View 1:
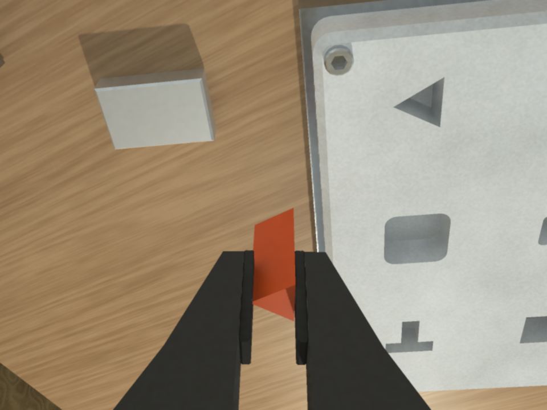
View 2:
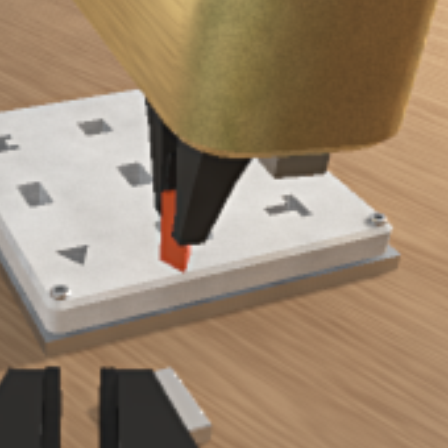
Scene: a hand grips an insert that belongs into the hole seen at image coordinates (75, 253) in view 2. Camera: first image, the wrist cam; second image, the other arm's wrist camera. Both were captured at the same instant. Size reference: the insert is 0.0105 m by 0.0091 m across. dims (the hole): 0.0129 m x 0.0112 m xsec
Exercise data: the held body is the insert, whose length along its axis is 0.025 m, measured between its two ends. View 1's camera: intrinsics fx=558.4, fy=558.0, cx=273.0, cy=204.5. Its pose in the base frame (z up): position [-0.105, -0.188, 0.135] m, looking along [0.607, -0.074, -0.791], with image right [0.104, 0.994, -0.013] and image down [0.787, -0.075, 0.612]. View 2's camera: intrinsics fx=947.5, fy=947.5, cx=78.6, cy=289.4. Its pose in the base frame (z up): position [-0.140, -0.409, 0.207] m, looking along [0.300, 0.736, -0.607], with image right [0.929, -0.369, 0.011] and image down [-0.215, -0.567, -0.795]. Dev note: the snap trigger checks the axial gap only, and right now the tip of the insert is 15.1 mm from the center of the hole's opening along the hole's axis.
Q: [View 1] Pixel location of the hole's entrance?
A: [425, 104]
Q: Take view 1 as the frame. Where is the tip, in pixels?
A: [280, 225]
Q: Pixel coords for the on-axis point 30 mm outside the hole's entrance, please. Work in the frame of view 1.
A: [458, 178]
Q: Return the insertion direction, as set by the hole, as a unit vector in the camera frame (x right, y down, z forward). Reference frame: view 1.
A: [0.01, -0.61, 0.79]
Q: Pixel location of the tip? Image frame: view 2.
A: [178, 262]
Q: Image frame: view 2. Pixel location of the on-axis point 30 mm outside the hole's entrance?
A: [76, 178]
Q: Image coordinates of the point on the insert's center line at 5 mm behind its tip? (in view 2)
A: [179, 249]
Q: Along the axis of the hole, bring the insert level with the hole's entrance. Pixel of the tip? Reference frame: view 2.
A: [174, 300]
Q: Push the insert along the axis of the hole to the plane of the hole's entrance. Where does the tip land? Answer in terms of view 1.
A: [280, 187]
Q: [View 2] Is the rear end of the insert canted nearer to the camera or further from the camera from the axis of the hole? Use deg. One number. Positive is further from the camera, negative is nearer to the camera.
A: -1
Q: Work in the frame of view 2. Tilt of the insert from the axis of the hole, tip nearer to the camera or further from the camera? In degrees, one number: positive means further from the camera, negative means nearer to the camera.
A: 1
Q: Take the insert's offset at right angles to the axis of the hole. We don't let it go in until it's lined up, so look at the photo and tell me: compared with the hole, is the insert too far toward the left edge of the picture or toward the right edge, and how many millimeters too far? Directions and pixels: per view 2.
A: Toward the right edge, 34.0 mm
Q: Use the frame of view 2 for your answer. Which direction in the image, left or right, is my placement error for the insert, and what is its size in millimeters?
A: Right, 34.0 mm
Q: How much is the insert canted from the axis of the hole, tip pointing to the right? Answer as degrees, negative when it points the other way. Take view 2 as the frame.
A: 1
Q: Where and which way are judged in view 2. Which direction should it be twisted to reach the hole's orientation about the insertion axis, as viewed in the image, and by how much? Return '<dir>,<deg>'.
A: counterclockwise,6
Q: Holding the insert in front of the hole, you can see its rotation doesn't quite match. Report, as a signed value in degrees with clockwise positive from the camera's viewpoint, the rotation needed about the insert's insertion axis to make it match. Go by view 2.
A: -6 degrees
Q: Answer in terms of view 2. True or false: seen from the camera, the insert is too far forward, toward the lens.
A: True
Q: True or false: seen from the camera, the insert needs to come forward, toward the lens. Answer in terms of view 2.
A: False
